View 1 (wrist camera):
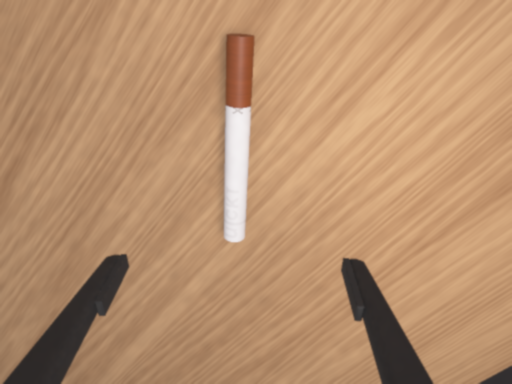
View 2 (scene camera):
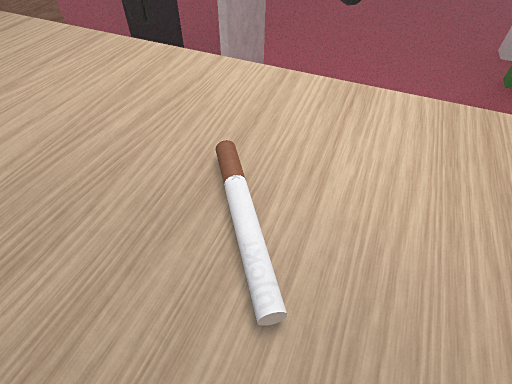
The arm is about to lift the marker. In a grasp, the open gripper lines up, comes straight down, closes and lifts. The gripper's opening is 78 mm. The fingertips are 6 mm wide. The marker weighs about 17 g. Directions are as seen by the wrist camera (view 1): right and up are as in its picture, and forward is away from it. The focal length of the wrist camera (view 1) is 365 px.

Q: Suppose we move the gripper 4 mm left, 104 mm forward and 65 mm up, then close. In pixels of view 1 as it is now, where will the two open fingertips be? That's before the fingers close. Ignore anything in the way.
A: (177, 130) and (297, 131)

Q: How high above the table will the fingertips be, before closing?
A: 6 mm

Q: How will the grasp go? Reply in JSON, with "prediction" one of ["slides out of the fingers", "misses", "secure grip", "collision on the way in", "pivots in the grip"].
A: {"prediction": "secure grip"}

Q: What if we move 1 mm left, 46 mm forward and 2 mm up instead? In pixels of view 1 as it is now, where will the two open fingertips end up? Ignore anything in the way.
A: (159, 238) and (318, 241)

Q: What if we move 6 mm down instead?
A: (127, 275) and (340, 279)
